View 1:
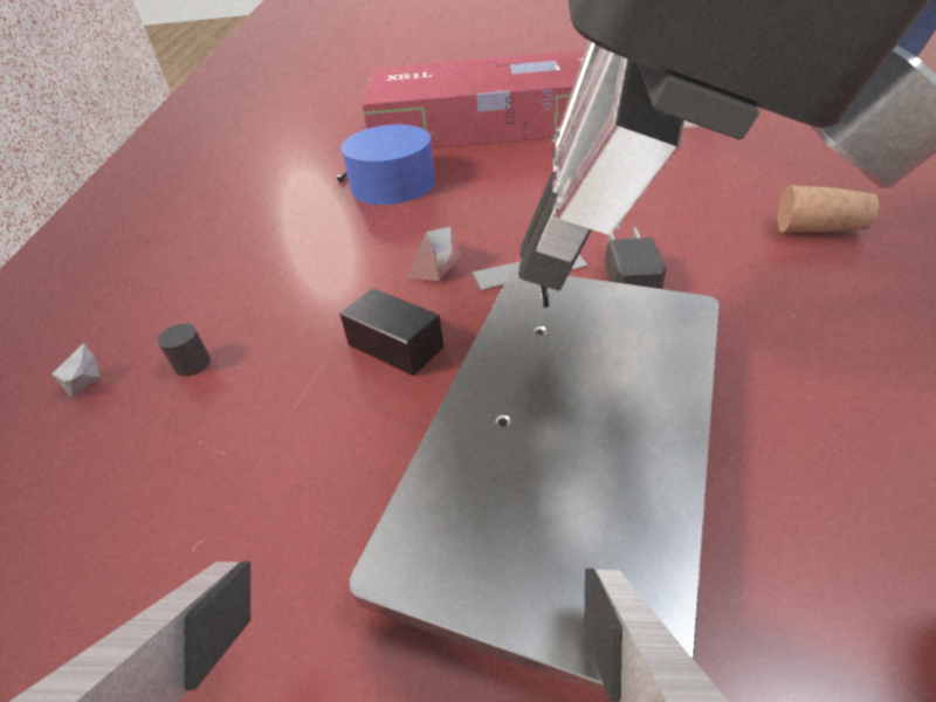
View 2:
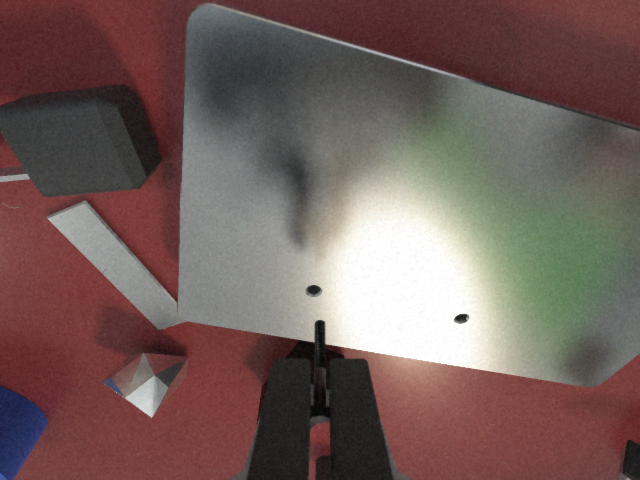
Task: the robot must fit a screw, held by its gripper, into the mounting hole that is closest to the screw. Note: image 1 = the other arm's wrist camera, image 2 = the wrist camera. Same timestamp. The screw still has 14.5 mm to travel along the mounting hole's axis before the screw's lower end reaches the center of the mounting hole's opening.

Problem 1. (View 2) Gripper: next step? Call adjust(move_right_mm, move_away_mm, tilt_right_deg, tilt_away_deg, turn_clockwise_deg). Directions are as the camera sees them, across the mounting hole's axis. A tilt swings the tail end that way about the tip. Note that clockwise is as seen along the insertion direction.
adjust(-1.9, 2.1, 0, -7, 0)
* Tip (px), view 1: x=545, y=305
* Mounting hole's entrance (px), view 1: x=540, y=330
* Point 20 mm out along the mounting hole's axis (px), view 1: x=540, y=291
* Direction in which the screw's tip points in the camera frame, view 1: [0.19, 0.74, 0.65]
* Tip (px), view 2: x=320, y=322
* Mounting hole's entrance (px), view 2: x=313, y=291
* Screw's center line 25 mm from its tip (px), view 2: x=319, y=418
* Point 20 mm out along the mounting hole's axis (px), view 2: x=312, y=344
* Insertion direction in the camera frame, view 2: [0.00, -0.58, 0.81]
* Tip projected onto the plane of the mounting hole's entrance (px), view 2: x=320, y=286
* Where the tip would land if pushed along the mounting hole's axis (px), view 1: x=545, y=333
